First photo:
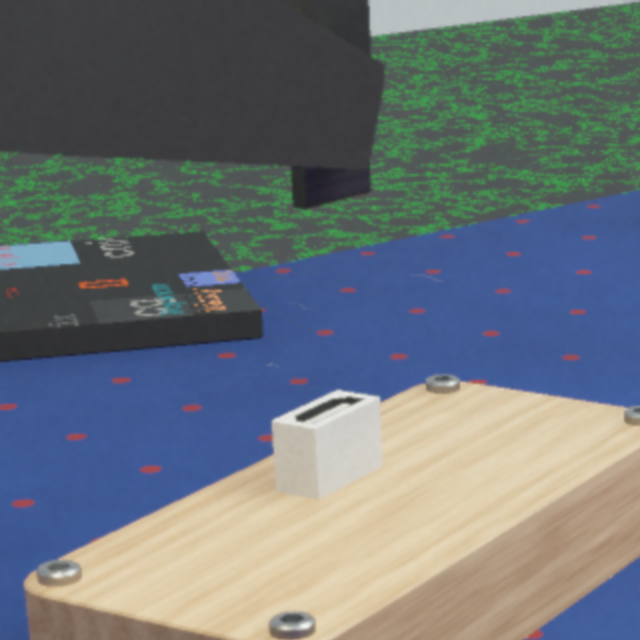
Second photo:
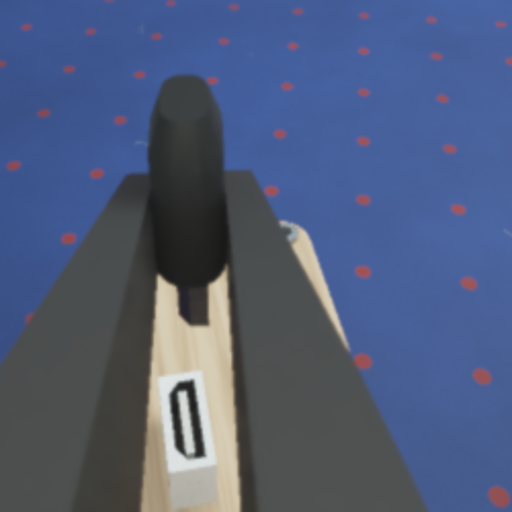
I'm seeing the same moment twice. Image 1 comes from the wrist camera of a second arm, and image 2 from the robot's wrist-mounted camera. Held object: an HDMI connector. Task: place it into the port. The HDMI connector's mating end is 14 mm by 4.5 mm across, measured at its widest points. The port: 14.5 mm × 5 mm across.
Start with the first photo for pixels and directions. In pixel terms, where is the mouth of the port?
(326, 409)
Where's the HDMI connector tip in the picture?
(328, 199)
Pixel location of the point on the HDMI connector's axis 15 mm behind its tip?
(322, 96)
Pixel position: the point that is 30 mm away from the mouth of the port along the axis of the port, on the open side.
(316, 215)
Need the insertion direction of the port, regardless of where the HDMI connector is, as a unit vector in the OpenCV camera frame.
[0.00, 0.93, 0.38]
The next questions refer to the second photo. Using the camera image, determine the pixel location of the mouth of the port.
(185, 418)
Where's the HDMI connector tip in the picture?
(193, 288)
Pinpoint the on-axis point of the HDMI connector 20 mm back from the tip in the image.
(188, 188)
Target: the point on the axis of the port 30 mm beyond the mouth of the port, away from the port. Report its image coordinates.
(178, 301)
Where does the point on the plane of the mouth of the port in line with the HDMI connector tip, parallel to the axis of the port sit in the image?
(200, 417)
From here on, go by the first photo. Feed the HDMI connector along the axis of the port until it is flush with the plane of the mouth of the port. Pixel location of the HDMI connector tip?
(338, 411)
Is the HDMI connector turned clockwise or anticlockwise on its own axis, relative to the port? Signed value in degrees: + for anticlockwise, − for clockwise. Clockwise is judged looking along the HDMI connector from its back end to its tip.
-8
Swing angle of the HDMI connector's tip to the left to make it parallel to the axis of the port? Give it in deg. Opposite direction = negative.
0
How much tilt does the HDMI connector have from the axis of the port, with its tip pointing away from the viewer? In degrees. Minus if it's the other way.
0
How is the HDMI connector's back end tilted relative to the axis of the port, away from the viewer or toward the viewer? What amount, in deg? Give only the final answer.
0°
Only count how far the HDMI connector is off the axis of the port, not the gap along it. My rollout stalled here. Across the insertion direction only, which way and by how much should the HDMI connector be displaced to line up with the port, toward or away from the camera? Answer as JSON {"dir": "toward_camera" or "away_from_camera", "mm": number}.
{"dir": "away_from_camera", "mm": 1.6}
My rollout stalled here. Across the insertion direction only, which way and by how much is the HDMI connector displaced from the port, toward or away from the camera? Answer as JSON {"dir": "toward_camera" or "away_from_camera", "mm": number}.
{"dir": "toward_camera", "mm": 1.6}
